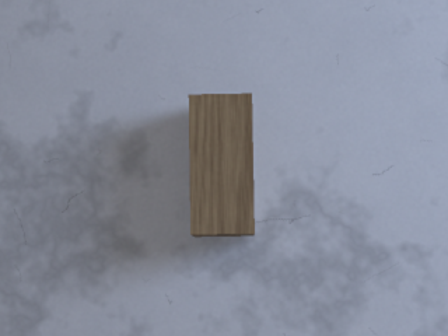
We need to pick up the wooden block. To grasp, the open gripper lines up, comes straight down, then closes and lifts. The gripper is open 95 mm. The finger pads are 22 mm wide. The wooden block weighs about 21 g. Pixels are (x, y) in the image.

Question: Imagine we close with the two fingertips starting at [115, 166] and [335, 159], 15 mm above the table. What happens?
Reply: It's held firmly, and lifts cleanly.
